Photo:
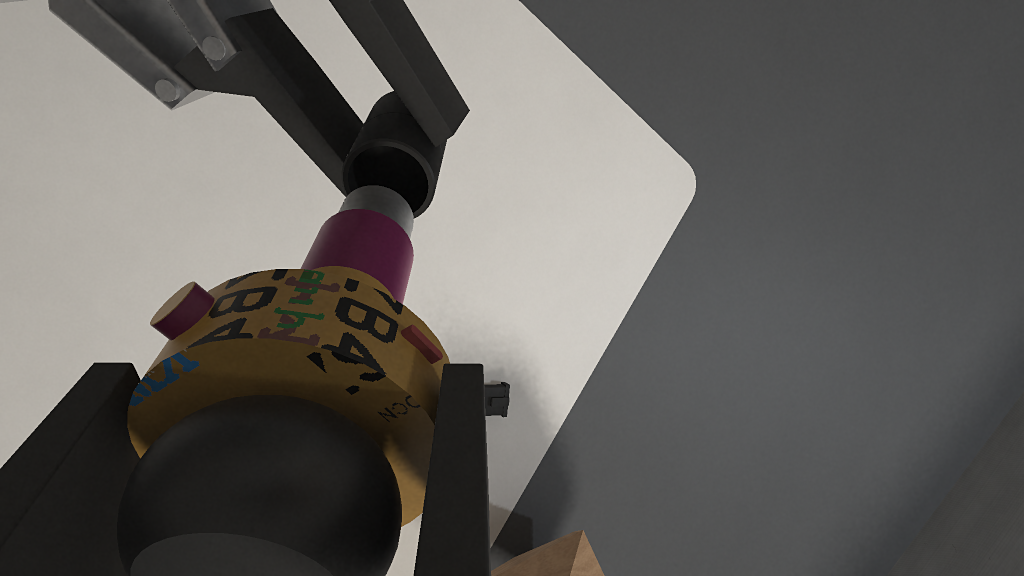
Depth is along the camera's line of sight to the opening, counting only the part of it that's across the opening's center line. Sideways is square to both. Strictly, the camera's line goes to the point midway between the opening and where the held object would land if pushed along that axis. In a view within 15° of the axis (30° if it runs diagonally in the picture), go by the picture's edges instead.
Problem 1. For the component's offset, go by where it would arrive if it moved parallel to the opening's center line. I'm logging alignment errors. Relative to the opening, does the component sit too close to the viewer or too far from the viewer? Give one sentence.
It sits too far from the viewer.
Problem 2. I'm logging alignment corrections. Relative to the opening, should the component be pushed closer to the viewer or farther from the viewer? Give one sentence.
It should be pushed closer to the viewer.
